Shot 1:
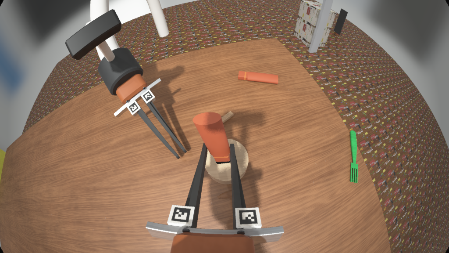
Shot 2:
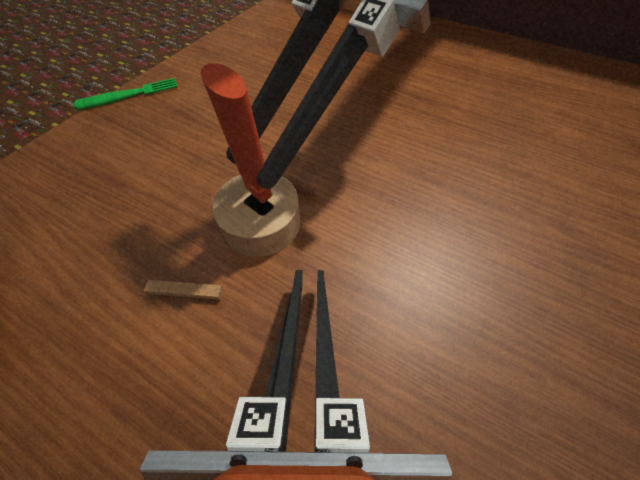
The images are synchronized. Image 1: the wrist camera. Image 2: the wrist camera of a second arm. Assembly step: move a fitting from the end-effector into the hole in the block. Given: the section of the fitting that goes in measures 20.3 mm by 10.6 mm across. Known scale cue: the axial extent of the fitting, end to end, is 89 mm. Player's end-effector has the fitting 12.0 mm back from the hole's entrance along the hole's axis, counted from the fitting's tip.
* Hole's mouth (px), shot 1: (223, 159)
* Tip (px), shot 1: (222, 158)
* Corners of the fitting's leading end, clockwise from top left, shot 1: (216, 155), (229, 154), (229, 161), (215, 161)
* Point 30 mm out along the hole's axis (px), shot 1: (222, 151)
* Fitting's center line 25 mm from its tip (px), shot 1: (219, 150)
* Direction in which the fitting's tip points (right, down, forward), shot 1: [0.16, 0.57, 0.80]
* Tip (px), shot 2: (259, 191)
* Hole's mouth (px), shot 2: (258, 203)
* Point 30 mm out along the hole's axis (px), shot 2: (250, 176)
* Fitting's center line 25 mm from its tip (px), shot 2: (252, 170)
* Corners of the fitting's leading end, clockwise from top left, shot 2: (245, 187), (256, 179), (273, 195), (262, 204)
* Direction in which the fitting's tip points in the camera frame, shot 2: [-0.02, 0.39, 0.92]
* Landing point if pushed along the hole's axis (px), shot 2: (261, 202)
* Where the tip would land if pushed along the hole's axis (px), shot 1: (223, 160)
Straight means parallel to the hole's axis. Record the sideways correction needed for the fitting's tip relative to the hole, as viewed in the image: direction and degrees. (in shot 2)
Left, 2°
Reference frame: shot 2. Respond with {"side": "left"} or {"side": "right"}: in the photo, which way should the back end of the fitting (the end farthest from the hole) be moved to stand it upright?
{"side": "right"}
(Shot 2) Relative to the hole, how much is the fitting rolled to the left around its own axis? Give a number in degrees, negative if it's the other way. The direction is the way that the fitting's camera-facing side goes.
7
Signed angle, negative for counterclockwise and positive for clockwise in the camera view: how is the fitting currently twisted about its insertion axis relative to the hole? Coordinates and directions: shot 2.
7°
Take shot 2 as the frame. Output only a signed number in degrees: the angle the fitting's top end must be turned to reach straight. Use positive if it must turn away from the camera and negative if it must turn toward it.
8
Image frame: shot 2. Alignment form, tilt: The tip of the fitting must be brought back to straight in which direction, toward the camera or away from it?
The tip must be brought back 8° toward the camera.
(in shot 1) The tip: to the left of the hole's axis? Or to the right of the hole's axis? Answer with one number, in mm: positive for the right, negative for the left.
-1
